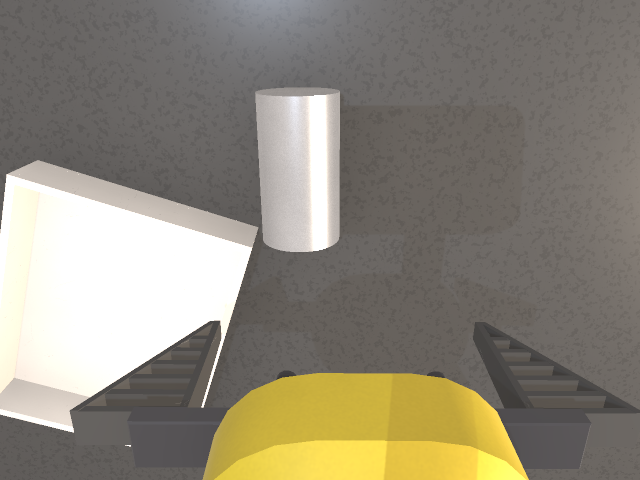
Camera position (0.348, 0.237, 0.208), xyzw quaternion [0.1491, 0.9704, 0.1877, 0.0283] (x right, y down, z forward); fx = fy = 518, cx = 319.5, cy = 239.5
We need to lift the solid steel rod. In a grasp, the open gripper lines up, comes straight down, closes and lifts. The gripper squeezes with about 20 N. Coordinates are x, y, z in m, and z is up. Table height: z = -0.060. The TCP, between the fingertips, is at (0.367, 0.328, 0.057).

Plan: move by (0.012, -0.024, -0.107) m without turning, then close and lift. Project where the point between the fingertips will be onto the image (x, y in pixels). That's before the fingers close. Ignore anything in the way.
(301, 187)

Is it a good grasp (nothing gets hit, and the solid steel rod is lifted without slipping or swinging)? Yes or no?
Yes

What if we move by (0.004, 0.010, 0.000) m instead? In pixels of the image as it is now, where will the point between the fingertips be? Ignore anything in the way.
(343, 356)

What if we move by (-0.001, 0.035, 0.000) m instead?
(378, 409)
